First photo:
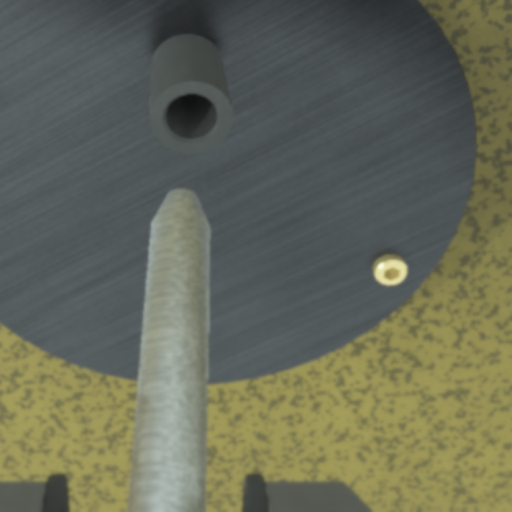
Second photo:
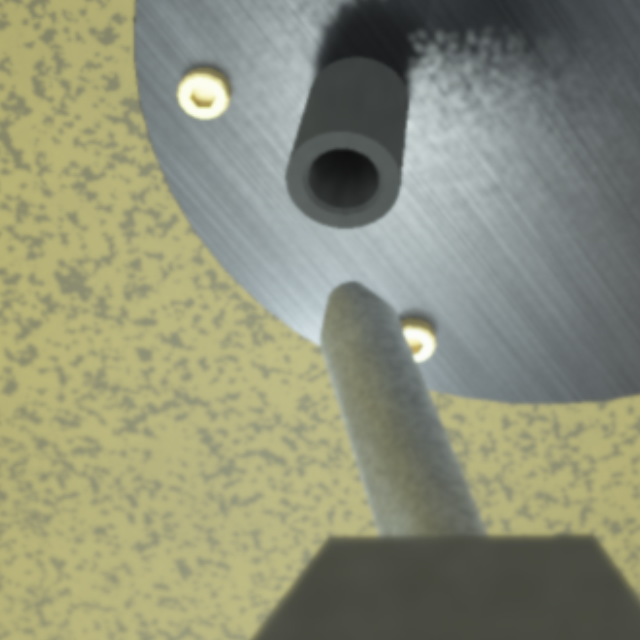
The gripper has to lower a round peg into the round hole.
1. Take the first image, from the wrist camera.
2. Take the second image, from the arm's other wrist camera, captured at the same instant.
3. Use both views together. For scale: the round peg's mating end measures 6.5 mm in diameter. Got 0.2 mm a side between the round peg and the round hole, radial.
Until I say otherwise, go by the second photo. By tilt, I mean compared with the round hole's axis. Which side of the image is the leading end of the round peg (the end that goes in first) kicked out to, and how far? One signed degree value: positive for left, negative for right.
21°

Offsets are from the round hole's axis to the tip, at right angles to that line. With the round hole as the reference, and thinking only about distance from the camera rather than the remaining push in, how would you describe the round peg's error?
Further from the camera than the target

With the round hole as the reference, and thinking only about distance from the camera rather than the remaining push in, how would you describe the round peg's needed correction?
Closer to the camera
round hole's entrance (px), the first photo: x=191, y=118
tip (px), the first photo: x=182, y=196
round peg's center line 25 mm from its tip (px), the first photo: x=169, y=442
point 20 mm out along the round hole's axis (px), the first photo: x=200, y=216
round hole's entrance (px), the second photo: x=343, y=181
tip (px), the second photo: x=347, y=297
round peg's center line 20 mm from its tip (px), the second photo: x=422, y=507
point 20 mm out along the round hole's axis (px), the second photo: x=313, y=330
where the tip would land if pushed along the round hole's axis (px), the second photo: x=363, y=196
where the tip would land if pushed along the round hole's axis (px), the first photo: x=178, y=130

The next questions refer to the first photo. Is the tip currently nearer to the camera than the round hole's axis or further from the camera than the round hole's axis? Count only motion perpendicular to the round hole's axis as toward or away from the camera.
further

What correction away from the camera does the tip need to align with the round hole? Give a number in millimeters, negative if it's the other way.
-1.7
